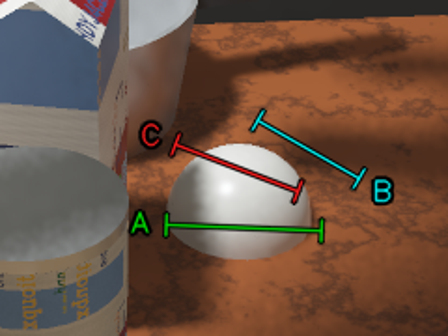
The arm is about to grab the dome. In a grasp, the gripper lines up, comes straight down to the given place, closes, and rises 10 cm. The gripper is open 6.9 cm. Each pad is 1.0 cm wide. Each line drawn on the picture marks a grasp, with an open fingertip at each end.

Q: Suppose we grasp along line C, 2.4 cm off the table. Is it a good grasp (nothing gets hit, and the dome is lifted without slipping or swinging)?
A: No.
